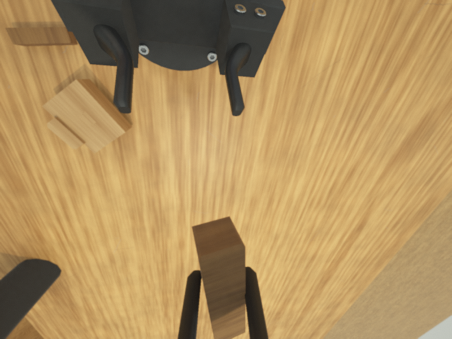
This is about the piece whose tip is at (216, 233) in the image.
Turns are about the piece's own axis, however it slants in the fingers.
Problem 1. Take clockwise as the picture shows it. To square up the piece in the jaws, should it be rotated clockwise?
yes
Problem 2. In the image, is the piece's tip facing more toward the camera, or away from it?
toward
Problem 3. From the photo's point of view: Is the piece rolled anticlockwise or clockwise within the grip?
anticlockwise
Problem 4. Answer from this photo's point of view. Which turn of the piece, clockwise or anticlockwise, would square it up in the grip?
clockwise
